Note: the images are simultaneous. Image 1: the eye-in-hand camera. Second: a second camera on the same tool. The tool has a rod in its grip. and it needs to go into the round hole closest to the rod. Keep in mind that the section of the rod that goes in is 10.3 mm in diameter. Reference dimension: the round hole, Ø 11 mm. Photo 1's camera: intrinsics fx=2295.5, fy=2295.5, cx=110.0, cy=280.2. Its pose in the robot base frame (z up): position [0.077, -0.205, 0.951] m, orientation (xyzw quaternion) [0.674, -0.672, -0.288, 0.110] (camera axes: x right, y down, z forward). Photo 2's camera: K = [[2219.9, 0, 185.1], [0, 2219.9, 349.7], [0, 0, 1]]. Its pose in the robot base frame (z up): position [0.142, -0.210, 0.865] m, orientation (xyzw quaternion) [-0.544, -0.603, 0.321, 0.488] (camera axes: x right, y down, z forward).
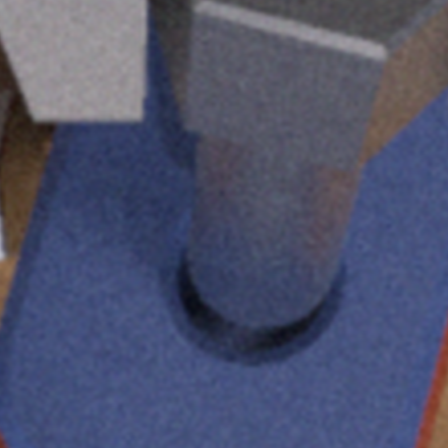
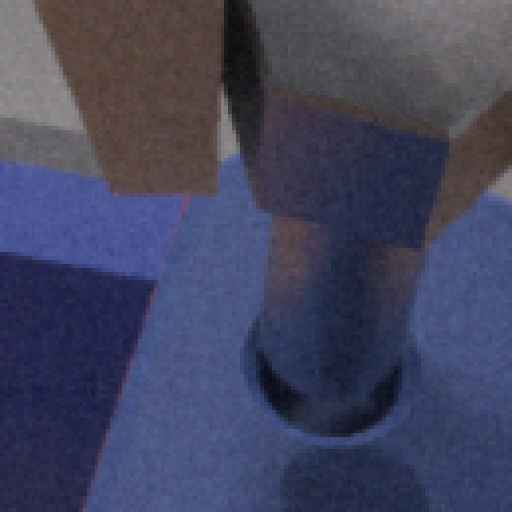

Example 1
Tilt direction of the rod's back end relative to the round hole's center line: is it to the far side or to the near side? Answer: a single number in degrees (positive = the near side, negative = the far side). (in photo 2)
7
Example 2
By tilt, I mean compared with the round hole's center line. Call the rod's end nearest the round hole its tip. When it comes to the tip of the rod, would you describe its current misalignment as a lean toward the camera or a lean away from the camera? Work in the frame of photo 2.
Away
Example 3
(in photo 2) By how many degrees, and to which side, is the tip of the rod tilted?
2° to the right
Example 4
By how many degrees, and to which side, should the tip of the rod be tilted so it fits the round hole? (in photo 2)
2° to the left
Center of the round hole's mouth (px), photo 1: (252, 274)
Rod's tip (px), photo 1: (261, 257)
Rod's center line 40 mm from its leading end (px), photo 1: (308, 9)
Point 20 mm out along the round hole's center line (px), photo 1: (251, 206)
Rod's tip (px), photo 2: (331, 331)
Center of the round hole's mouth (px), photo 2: (331, 363)
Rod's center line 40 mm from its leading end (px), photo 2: (376, 93)
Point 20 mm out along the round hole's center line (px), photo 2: (368, 237)
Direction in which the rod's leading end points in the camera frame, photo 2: [0.00, 0.32, 0.95]
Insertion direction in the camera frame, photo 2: [-0.06, 0.42, 0.90]
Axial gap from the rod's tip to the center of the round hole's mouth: 5.4 mm
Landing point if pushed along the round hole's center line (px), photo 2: (322, 363)
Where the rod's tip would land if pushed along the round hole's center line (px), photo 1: (261, 274)
